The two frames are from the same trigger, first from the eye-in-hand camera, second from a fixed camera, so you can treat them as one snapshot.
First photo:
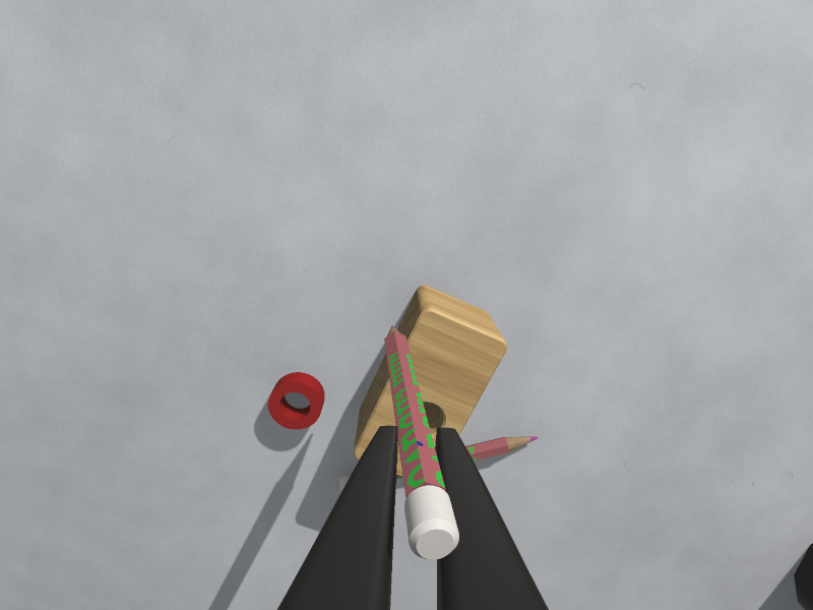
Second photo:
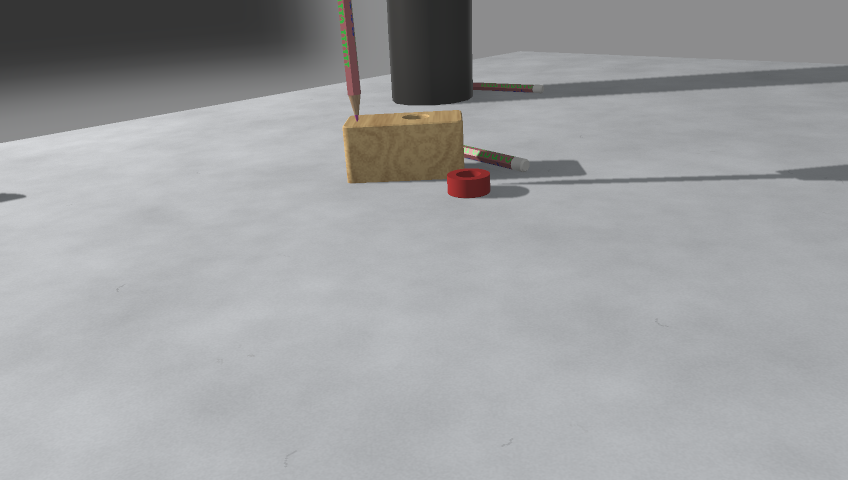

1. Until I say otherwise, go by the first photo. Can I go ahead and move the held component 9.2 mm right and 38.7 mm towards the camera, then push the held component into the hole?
No. That move goes the wrong way. Swing the held component's back end 4.2 degrees left, pivoting on its leading end. Shift the held component 9.2 mm right and 38.7 mm away from the camera. Then slide it straight in.
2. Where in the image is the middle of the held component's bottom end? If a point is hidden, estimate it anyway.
(392, 326)
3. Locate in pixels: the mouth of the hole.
(424, 420)
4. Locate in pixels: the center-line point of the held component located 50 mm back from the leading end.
(407, 401)
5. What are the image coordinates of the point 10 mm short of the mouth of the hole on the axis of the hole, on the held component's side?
(426, 436)
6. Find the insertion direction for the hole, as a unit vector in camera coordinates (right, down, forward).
[-0.02, -0.30, 0.95]
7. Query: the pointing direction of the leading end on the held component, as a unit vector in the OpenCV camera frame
[-0.10, -0.30, 0.95]
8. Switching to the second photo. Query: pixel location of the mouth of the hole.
(415, 116)
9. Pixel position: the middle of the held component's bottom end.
(357, 121)
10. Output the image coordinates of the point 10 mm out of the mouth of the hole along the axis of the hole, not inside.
(414, 98)
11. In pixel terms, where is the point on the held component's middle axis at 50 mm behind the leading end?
(346, 23)
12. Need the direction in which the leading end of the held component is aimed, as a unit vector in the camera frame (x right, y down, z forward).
[0.08, 0.96, 0.28]
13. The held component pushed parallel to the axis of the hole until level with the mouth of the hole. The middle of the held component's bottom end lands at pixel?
(358, 128)
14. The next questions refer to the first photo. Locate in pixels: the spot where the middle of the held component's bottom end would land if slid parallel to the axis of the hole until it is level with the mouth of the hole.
(392, 323)
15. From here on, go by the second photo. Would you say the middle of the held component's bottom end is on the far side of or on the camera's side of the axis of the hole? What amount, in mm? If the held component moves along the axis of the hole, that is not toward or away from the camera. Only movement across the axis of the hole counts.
Camera's side, 23.5 mm
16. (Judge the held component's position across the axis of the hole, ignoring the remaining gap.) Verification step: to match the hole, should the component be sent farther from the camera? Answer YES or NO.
YES
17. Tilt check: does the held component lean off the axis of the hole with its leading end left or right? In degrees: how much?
Right, 1.2 degrees
